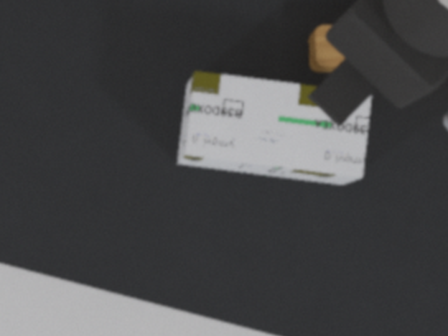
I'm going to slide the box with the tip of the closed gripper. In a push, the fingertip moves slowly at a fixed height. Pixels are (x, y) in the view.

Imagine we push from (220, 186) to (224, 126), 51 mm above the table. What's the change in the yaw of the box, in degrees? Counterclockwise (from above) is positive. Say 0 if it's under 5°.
-22
